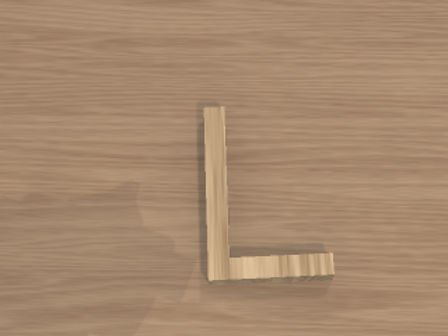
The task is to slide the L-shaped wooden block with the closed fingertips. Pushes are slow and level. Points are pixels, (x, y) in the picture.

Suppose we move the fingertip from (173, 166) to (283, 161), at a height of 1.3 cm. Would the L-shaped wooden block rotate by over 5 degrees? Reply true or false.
true
